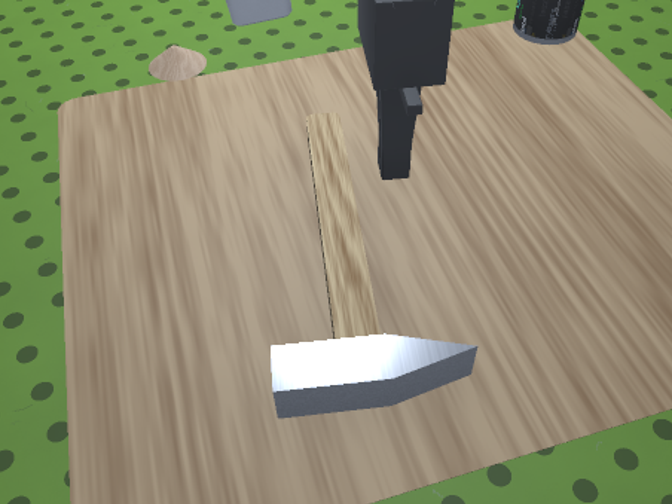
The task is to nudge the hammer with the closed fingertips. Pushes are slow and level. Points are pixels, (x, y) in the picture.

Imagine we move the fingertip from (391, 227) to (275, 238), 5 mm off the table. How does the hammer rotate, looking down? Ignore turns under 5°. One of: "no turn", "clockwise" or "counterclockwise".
counterclockwise

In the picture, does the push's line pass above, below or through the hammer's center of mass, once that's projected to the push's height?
Above it

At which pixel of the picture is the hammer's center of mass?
(353, 352)

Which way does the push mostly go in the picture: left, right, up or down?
left
